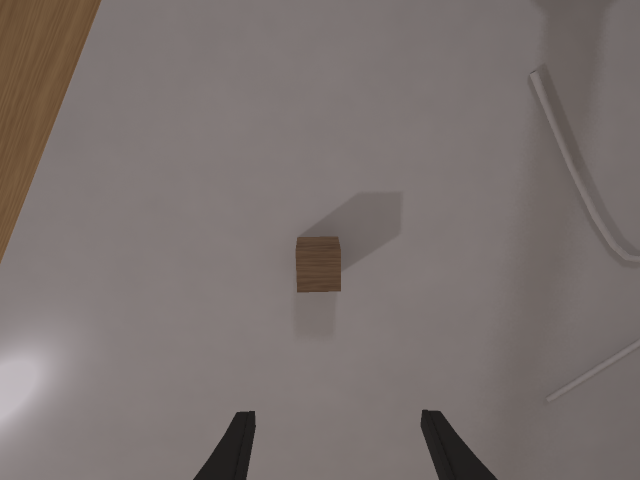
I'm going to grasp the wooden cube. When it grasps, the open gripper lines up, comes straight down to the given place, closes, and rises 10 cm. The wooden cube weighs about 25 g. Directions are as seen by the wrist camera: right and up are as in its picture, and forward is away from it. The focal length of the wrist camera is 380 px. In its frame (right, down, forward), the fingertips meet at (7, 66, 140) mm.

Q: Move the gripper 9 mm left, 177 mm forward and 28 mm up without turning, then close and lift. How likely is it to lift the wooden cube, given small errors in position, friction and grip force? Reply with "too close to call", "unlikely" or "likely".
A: too close to call

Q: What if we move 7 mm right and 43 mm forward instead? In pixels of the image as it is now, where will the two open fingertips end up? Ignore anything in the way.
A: (284, 375) and (410, 375)

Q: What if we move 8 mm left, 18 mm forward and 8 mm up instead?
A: (243, 377) and (389, 376)

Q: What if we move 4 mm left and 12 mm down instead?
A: (243, 449) and (409, 448)

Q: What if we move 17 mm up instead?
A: (255, 371) and (420, 370)

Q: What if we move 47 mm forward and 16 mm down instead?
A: (271, 405) and (395, 404)

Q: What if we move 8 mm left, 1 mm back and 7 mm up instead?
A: (232, 400) and (399, 399)
